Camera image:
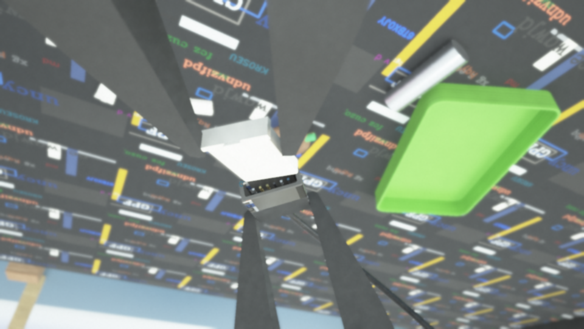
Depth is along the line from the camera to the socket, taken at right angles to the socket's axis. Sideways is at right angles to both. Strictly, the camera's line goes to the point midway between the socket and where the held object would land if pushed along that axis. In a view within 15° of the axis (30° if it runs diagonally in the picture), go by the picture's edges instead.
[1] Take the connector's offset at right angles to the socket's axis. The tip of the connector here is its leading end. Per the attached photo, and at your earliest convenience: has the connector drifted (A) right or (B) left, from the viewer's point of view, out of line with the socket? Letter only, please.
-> A

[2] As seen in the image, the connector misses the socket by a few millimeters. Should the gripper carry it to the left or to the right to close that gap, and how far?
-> To the left, 2 mm

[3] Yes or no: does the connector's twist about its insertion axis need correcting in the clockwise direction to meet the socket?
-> No

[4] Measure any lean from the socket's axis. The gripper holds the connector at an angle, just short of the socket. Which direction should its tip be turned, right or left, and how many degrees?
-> Left, 9 degrees

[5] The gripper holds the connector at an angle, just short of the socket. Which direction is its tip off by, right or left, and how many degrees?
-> Right, 9 degrees
